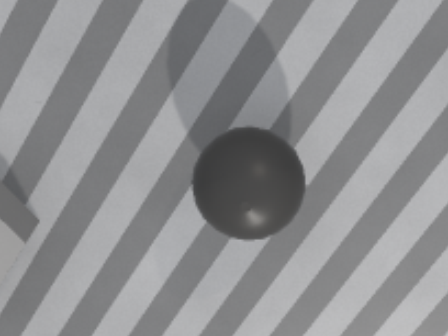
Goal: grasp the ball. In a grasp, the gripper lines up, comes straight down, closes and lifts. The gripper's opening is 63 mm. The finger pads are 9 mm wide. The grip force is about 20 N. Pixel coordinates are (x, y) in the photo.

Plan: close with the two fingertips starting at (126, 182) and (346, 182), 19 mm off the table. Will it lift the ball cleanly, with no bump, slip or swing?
Yes.
